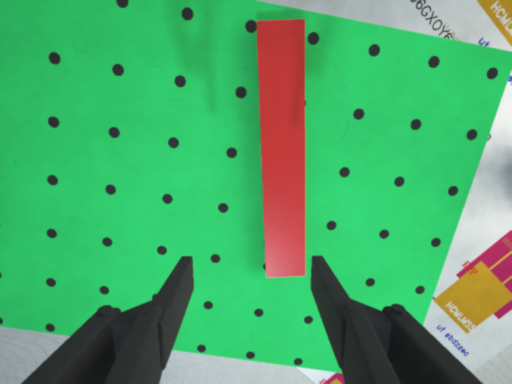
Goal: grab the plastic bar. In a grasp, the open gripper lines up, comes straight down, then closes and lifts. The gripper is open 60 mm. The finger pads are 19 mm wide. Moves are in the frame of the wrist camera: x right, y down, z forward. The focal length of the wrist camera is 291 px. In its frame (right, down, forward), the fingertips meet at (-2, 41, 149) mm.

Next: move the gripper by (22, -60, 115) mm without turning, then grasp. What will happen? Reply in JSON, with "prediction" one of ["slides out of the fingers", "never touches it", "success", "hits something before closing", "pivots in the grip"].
{"prediction": "success"}

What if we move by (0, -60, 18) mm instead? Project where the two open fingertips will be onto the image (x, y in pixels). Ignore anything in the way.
(200, 159) and (304, 159)

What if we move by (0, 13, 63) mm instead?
(212, 267) and (294, 267)

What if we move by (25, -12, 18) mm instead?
(244, 242) and (348, 242)

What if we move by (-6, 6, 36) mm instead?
(196, 266) and (291, 266)
